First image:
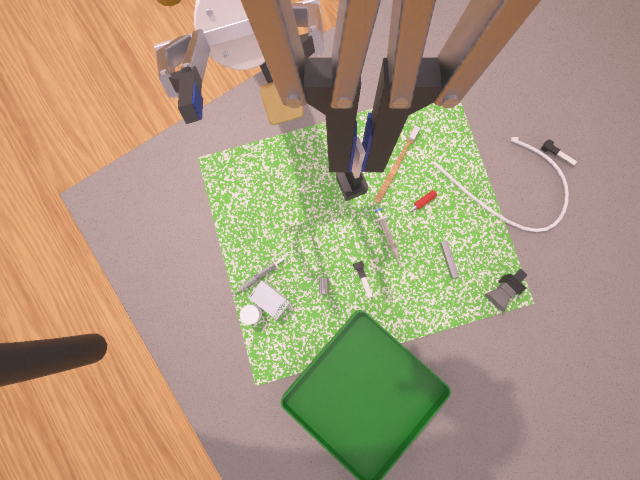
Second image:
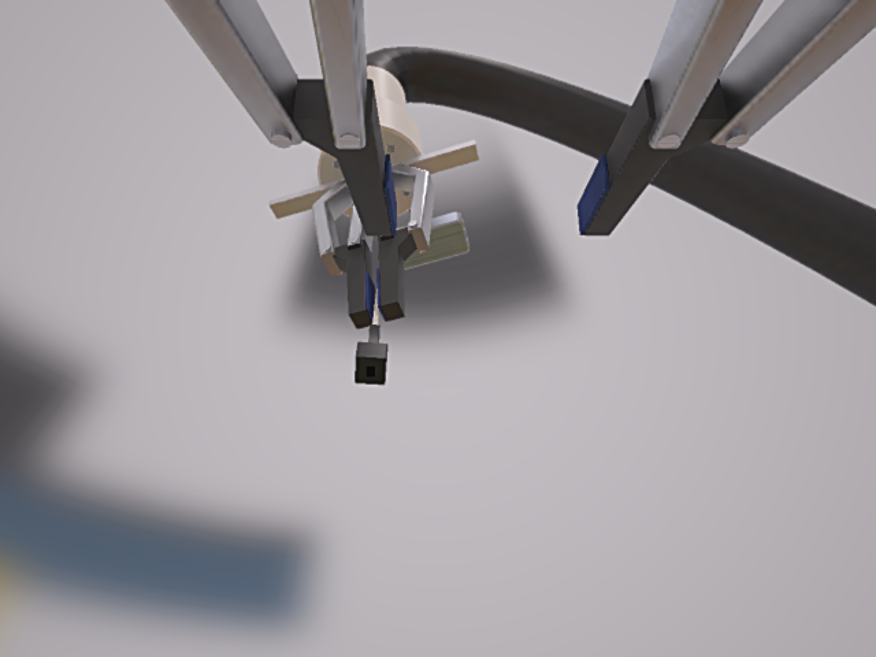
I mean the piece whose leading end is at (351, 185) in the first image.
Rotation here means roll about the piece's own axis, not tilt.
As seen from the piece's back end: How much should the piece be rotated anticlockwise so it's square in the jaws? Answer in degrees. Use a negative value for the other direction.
-22
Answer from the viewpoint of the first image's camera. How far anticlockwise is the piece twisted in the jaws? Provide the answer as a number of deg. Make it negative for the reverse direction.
22
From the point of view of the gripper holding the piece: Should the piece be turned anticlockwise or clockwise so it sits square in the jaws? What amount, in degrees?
clockwise, 22°
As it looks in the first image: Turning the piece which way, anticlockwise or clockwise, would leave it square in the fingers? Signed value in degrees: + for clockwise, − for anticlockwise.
22
